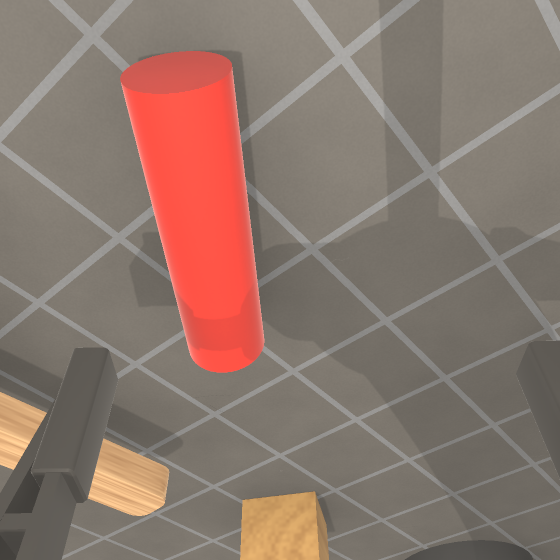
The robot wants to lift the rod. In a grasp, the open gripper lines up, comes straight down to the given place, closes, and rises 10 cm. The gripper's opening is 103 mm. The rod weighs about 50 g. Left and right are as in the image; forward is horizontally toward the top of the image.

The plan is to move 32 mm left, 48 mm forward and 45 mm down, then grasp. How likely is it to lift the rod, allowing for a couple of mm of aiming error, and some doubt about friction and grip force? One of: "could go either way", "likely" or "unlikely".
likely

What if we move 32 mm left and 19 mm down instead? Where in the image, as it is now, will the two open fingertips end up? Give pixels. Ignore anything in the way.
(12, 312) and (383, 307)

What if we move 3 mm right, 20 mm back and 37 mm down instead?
(160, 315) and (476, 311)

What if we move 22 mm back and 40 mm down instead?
(152, 314) and (461, 309)

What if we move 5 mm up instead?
(110, 379) and (527, 373)

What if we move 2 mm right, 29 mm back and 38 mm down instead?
(160, 333) and (464, 329)

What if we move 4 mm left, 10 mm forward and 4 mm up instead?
(86, 350) and (521, 343)

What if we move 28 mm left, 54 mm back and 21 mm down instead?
(75, 419) and (374, 414)
